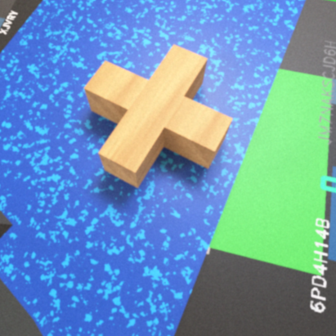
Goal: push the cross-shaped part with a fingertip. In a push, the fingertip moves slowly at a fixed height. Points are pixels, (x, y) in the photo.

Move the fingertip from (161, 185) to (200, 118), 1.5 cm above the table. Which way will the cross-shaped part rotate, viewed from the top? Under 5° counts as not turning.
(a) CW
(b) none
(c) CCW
c
